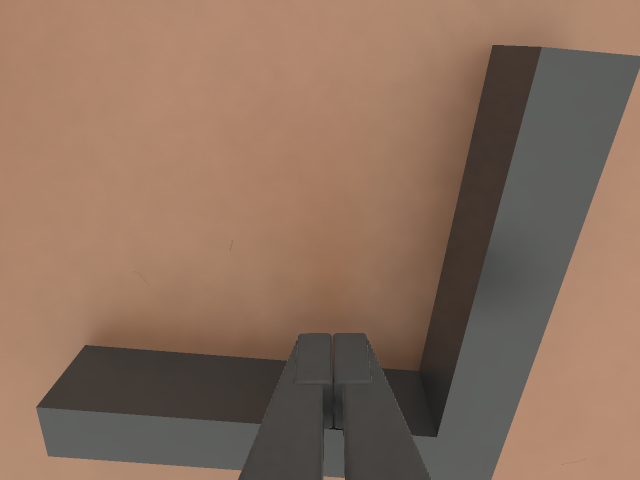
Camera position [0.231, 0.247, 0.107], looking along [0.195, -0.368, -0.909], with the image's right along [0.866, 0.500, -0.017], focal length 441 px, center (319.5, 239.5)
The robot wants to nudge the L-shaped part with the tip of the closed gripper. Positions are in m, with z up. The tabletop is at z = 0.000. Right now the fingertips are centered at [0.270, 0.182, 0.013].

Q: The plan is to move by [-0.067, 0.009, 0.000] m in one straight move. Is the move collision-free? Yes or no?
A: Yes

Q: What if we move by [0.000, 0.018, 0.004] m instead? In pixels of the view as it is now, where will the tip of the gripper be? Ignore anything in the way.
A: [369, 314]
